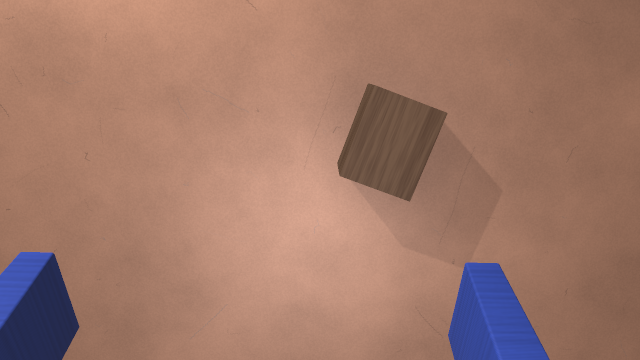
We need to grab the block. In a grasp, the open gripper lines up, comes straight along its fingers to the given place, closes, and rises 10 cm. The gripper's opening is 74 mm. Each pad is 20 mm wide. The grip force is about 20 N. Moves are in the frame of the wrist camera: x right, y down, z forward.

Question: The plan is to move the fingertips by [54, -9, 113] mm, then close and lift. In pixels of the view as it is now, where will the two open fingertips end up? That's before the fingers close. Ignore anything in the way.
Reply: [333, 210] and [510, 214]

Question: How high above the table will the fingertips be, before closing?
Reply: 9 mm

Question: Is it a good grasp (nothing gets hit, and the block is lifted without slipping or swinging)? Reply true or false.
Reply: false
